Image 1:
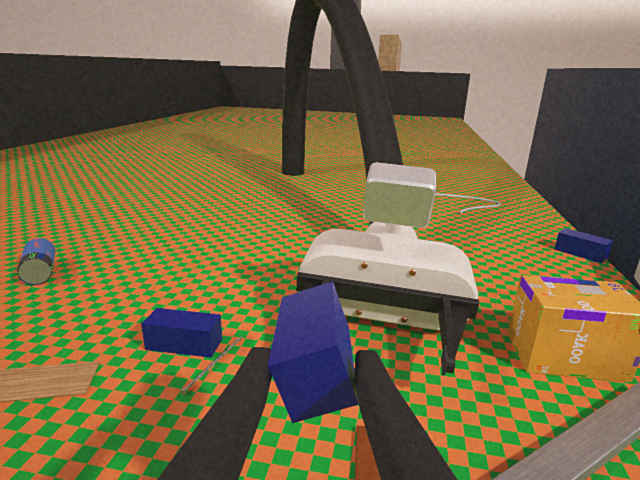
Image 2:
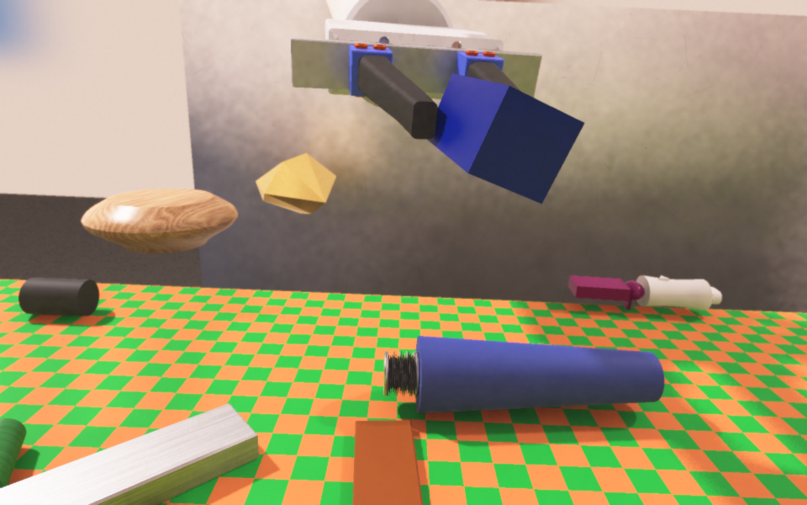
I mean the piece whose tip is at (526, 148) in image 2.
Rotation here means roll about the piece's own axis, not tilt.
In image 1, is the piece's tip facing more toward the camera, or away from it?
Away
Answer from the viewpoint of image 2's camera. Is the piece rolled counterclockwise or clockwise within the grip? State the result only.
Clockwise
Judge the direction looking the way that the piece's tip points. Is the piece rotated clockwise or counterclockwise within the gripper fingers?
Counterclockwise
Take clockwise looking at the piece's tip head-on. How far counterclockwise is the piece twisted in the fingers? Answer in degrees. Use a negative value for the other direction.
-20.4
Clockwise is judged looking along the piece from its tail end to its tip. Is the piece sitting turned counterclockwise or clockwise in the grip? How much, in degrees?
Counterclockwise, 20.4 degrees
